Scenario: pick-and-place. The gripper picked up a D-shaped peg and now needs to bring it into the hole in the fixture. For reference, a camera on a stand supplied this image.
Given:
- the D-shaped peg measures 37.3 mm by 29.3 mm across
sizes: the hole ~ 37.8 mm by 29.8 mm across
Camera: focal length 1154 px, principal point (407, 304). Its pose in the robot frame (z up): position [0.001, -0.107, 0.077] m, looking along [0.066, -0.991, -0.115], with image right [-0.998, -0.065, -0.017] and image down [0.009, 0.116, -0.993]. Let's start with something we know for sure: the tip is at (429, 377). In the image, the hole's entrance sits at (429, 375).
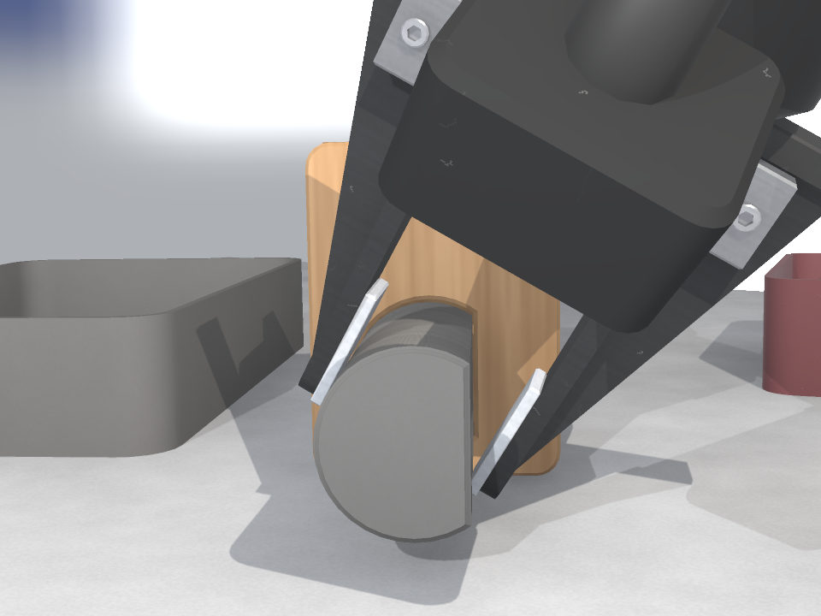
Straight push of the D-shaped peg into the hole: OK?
Yes. It's lined up and straight, so push it straight in.
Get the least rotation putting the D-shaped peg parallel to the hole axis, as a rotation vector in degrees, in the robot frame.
[0, 0, 0]
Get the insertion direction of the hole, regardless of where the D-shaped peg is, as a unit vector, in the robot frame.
[0.00, -1.00, 0.00]
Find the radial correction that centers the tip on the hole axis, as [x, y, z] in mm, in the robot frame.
[0.0, 0.0, -0.1]
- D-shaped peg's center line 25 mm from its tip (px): (424, 398)
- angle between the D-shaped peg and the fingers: 72.2°
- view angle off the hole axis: 10.5°
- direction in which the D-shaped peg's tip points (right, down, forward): [0.06, -0.12, 0.99]
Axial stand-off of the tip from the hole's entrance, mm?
Can't tell exactly when looking along the axis: probably 0 to 25 mm. A side view would settle it.
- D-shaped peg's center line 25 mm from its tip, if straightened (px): (424, 397)
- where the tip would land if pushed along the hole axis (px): (429, 375)
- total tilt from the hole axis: 0.3°
